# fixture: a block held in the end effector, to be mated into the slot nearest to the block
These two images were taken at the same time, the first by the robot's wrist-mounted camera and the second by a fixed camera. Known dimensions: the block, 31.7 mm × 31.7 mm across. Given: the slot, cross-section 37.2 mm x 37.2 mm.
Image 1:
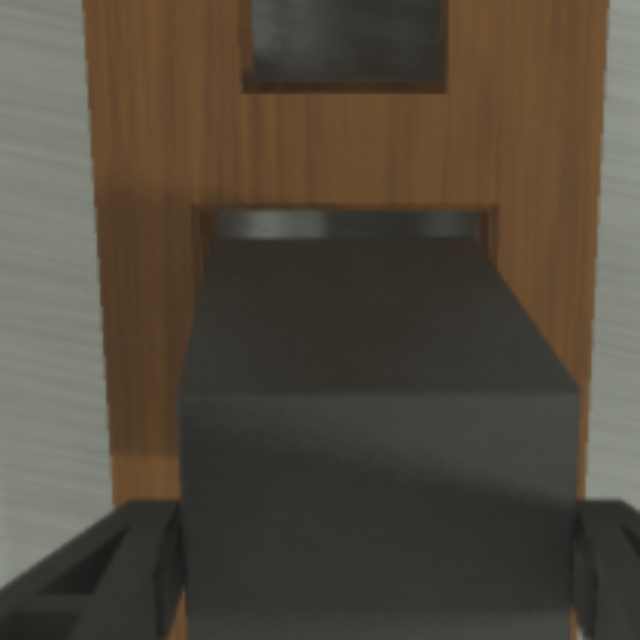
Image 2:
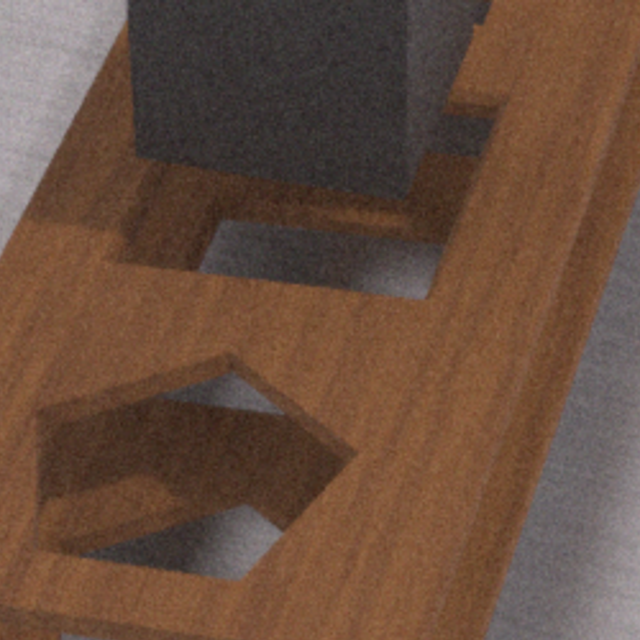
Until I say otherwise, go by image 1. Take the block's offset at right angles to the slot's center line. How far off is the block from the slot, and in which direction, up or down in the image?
1.2 mm up
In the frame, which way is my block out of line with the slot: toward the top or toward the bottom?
top
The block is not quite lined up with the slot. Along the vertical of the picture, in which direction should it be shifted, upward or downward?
Downward
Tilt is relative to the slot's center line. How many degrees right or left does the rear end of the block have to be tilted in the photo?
3° left.
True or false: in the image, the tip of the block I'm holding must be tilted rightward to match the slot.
True
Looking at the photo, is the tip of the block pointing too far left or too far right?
It's pointing too far left.
